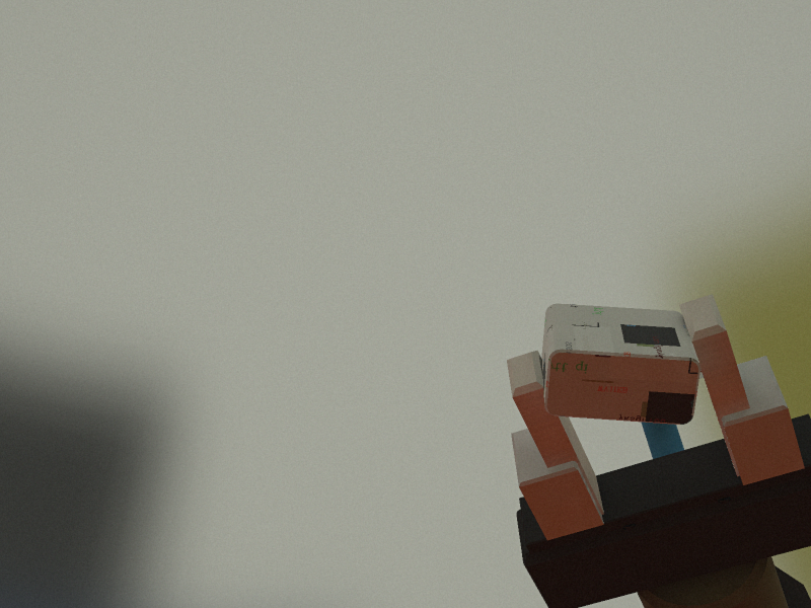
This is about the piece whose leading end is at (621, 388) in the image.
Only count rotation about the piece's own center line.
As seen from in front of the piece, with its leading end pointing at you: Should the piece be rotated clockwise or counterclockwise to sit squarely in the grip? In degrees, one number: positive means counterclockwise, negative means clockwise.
+24
